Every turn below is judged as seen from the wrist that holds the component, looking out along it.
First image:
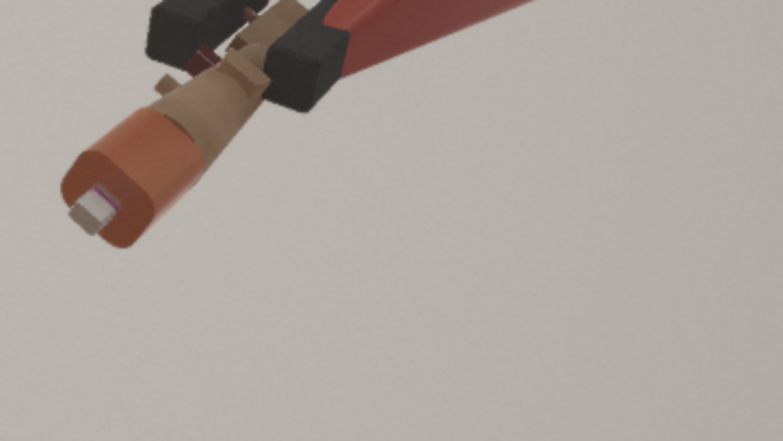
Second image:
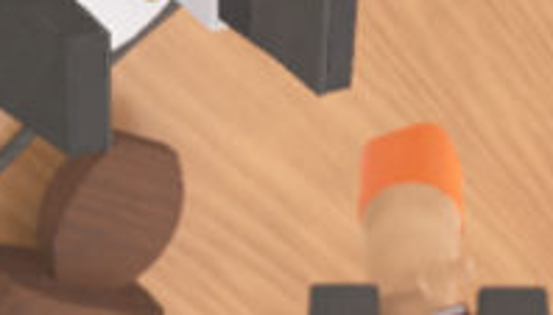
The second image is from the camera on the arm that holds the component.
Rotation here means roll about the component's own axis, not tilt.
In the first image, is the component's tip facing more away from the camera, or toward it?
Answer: toward

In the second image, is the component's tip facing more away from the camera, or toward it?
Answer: away

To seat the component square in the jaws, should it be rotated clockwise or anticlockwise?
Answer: clockwise
